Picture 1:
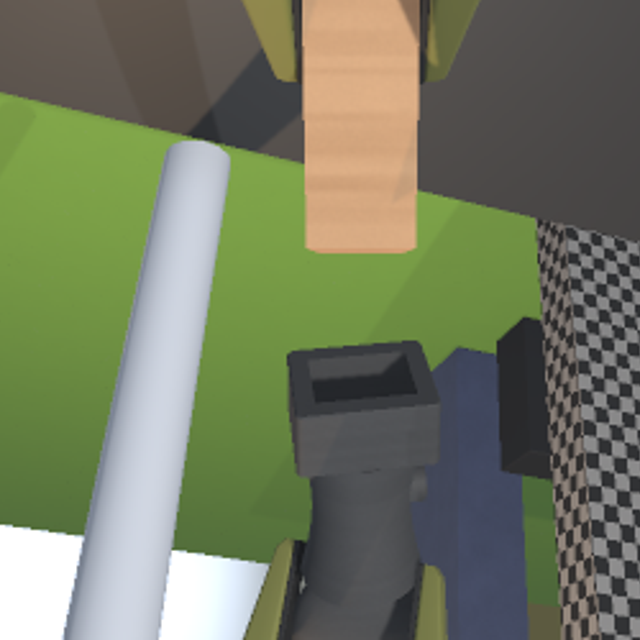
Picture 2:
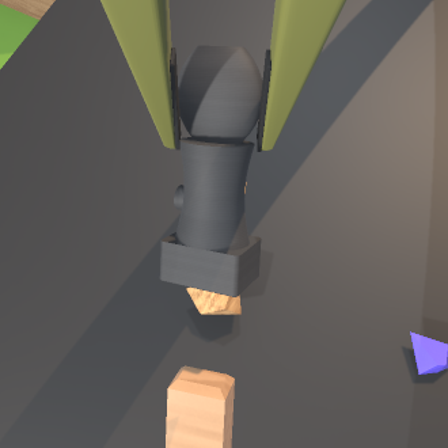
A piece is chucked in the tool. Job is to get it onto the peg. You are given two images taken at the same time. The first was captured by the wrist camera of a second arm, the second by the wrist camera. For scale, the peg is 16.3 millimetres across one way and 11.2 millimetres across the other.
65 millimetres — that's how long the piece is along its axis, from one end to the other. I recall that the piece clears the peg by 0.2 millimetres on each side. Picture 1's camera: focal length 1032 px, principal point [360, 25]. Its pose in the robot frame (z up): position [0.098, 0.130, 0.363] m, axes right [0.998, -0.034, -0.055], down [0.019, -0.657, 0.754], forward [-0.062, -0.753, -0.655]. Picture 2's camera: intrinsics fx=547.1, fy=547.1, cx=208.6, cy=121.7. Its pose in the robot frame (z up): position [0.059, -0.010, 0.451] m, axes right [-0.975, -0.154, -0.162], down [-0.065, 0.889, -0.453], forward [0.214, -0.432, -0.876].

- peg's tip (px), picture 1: [360, 241]
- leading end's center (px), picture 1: [361, 376]
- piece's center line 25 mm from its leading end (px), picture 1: [361, 500]
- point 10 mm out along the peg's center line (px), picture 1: [360, 298]
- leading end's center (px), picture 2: [210, 277]
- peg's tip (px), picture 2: [202, 376]
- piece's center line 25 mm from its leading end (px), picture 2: [214, 191]
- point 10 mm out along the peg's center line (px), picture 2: [203, 342]
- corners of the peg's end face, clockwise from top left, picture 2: [185, 365], [226, 374], [220, 388], [177, 379]
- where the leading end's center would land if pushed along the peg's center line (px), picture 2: [206, 369]
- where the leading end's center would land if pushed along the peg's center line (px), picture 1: [361, 229]
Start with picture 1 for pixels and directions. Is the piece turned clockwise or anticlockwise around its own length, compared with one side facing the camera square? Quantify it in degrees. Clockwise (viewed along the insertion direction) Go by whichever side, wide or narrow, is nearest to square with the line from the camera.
clockwise, 8°
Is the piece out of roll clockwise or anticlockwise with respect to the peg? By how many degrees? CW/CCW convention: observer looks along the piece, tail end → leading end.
clockwise, 8°
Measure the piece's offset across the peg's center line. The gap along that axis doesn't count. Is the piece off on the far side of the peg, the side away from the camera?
Yes
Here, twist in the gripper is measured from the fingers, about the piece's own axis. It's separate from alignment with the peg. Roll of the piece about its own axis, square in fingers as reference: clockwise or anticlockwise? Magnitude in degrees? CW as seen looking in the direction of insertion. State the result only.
clockwise, 24°
